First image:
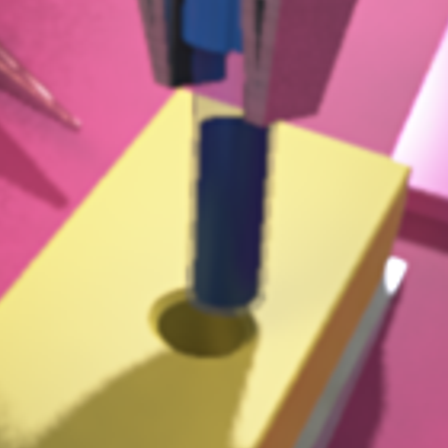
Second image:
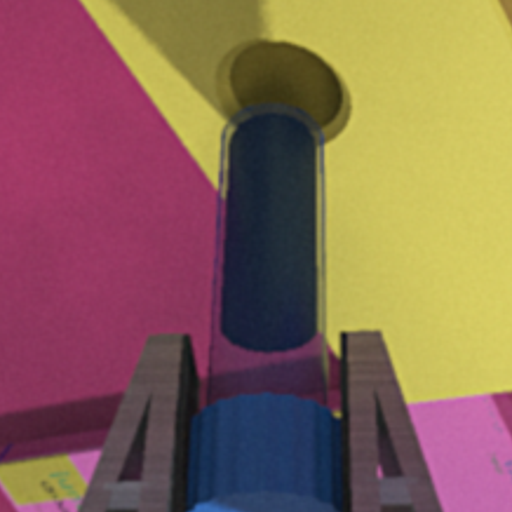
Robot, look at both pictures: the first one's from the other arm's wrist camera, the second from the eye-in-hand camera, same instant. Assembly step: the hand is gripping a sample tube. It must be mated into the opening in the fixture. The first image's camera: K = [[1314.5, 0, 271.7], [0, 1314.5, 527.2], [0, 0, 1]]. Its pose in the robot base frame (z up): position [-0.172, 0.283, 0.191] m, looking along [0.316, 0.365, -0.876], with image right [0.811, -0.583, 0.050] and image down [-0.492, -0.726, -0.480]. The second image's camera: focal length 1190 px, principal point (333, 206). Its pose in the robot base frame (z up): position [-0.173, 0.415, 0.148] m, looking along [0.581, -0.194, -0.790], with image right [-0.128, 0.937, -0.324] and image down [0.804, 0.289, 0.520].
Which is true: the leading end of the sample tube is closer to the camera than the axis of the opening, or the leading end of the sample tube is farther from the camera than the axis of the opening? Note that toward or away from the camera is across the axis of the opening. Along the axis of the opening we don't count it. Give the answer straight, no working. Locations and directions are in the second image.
Farther

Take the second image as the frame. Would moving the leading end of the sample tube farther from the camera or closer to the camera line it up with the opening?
Closer

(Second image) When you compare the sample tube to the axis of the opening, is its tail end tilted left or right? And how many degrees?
Right, 16 degrees

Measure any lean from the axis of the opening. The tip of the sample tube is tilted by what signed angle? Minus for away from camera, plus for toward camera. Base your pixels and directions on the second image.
+3°

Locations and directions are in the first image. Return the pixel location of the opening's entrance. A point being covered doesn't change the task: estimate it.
(202, 321)

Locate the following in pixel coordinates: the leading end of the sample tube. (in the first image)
(225, 301)

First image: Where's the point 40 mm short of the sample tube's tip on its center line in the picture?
(241, 11)

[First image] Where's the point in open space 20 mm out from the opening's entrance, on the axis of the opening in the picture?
(215, 207)

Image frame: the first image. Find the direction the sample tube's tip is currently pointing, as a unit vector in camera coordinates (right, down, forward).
[-0.07, 0.83, 0.55]

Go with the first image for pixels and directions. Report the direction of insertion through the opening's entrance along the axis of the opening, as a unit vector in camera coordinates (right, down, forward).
[-0.13, 0.64, 0.75]

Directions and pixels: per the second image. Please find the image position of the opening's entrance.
(282, 95)

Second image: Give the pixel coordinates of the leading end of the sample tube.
(272, 133)

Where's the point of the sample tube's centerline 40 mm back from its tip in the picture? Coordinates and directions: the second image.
(266, 464)

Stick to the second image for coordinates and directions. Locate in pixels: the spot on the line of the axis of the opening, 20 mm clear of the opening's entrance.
(231, 220)

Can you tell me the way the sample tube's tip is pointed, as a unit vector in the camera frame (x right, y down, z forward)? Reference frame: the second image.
[-0.02, -0.80, 0.60]

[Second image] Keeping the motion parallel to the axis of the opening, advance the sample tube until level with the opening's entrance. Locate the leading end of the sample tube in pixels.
(278, 118)

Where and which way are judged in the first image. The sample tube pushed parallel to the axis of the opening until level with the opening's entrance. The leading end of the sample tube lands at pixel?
(223, 315)

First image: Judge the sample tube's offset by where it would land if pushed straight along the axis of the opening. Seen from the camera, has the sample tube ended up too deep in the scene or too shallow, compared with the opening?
Too deep

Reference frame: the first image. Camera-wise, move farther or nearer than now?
Nearer
